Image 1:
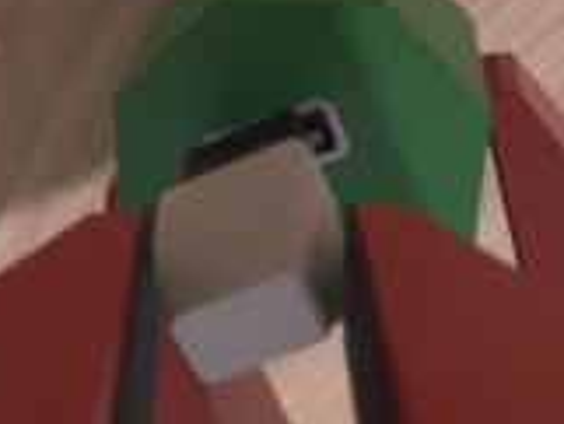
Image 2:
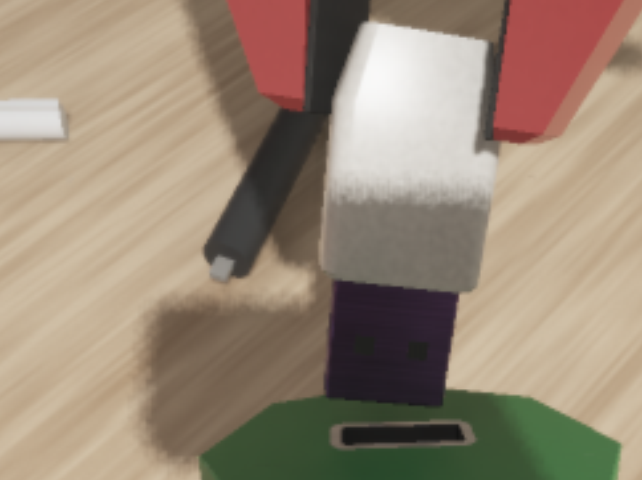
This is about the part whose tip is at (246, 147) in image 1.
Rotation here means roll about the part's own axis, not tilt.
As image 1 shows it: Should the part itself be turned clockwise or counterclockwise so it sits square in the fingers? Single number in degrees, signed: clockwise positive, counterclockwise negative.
23
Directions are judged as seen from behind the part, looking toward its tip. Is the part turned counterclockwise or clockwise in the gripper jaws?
Counterclockwise
